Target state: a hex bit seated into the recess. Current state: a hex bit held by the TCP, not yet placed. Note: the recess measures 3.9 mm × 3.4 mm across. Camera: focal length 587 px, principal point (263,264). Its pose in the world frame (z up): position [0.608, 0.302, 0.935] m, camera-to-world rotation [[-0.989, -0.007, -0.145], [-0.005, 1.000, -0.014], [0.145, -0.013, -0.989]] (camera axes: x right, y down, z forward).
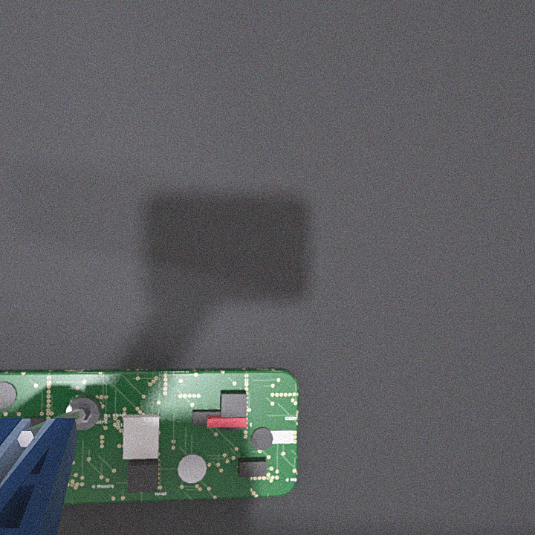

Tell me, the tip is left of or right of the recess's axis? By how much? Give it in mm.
0.4 mm left
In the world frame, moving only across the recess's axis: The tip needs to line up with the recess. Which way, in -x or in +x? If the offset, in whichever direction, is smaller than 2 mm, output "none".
none
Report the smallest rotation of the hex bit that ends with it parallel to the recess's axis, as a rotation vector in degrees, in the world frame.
[-5, -9, 0]
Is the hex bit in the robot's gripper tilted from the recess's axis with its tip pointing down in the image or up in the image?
down
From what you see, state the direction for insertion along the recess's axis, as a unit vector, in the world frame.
[0.00, 0.00, -1.00]
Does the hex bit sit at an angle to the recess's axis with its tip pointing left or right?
right
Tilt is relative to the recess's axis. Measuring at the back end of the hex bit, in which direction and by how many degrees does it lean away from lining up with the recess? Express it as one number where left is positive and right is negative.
+9°
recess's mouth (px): (82,414)
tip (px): (79,415)
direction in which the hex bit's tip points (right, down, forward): [0.02, 0.11, 0.99]
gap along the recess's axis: 3.2 mm
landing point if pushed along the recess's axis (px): (81,412)
